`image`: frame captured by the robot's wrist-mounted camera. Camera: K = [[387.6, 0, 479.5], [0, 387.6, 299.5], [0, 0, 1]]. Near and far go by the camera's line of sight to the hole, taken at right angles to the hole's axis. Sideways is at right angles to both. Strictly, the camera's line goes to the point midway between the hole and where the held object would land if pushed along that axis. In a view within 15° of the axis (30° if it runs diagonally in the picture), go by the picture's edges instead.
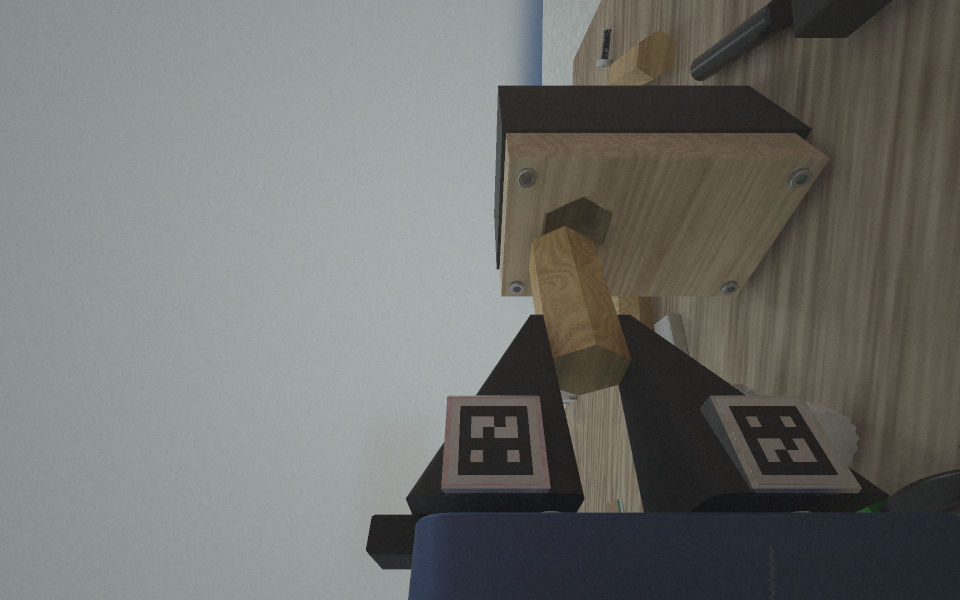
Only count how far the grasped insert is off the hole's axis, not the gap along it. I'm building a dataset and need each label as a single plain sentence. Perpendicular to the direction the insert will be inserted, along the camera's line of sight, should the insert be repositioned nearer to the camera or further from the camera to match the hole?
It should be repositioned nearer to the camera.
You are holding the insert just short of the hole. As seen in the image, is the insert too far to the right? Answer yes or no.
No
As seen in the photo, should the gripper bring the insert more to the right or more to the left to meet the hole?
It should bring it more to the right.
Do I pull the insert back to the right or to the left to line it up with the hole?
right
